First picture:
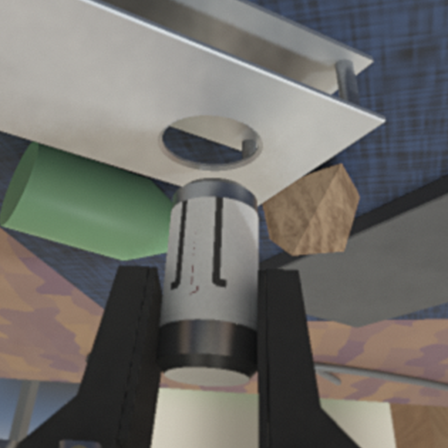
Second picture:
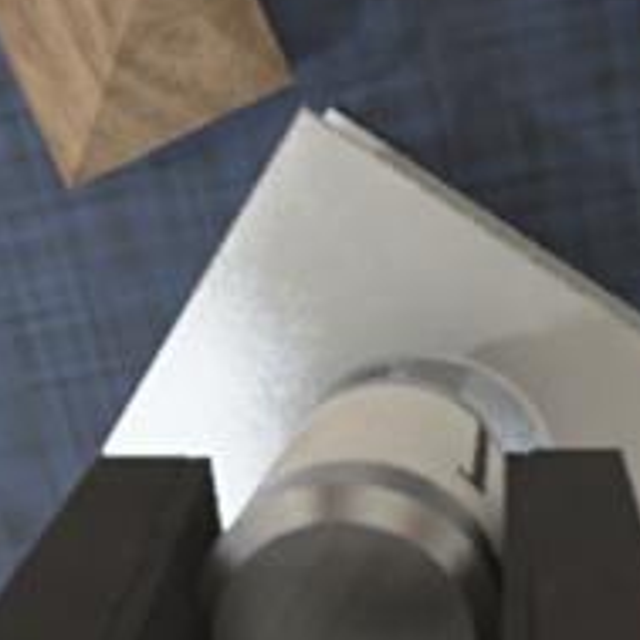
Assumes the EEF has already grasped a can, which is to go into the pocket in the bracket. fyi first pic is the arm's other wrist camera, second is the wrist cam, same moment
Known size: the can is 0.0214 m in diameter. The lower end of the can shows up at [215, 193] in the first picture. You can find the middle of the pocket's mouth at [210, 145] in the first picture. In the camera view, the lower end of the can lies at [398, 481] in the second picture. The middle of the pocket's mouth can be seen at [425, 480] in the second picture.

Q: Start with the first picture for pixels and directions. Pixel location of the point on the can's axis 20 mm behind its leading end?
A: [211, 275]

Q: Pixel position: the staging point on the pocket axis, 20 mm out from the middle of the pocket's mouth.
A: [206, 218]

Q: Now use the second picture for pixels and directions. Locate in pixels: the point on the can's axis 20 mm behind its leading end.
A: [375, 548]

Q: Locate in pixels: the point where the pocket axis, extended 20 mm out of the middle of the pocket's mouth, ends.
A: [410, 540]

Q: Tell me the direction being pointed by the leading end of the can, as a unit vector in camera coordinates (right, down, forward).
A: [0.00, -0.29, 0.96]

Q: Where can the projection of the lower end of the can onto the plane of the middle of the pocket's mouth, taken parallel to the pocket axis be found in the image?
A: [408, 449]

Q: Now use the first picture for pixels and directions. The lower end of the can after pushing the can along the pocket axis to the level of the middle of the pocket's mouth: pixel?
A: [217, 151]

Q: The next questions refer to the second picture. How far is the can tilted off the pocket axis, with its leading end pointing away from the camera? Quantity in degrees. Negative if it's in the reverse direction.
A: 0

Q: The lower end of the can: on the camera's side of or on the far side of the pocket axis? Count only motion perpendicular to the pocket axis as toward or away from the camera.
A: Camera's side

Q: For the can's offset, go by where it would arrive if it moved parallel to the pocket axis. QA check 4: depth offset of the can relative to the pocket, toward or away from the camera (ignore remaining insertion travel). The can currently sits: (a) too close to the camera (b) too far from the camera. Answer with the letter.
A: a

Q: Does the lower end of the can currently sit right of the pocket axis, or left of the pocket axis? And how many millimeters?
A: 2.7 mm left

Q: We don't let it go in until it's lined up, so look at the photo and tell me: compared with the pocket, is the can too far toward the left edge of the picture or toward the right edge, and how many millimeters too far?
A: Toward the left edge, 2.7 mm

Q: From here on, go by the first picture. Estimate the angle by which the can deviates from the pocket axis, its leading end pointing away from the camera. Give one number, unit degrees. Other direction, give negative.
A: 0
